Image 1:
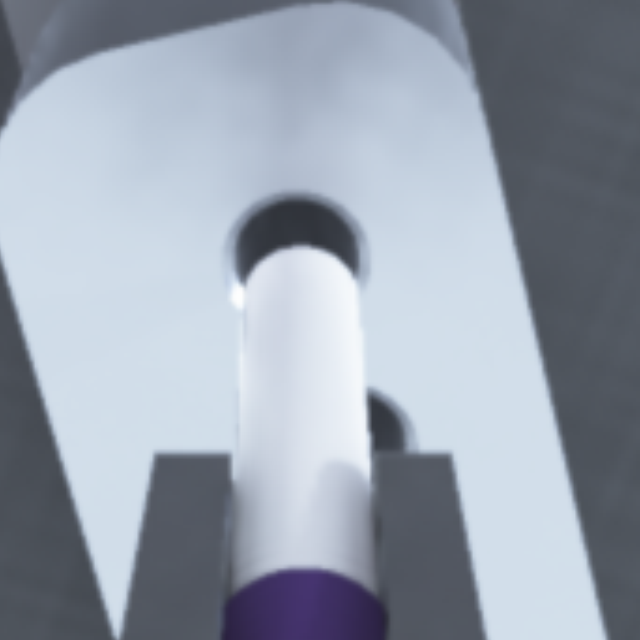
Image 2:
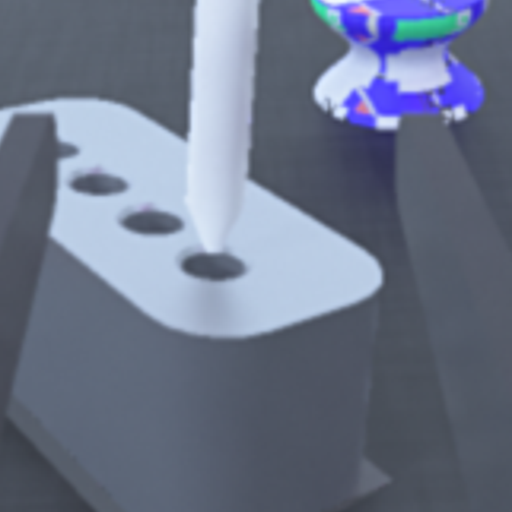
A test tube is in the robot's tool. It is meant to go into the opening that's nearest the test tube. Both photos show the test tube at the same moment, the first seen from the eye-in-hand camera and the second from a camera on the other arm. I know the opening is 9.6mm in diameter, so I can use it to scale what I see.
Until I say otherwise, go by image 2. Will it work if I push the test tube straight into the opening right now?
Yes. It's lined up and straight, so slide it straight in.
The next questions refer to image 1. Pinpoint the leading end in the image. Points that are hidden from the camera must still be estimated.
[300, 269]
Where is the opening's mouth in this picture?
[296, 262]
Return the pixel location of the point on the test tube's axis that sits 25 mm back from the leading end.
[301, 387]
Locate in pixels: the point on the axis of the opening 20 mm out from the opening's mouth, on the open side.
[295, 352]
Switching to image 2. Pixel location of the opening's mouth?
[214, 261]
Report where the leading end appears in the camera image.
[213, 250]
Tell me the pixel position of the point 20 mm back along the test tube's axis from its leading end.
[220, 121]
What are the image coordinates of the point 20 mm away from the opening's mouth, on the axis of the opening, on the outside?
[221, 134]
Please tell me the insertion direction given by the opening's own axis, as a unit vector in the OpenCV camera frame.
[-0.06, 0.95, 0.32]
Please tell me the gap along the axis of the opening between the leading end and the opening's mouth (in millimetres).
2
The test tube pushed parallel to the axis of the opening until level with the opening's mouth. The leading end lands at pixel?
[212, 262]
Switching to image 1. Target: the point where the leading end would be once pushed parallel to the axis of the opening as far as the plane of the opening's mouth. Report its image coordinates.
[300, 261]
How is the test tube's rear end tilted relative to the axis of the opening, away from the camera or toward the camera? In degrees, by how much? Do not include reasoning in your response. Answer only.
0°
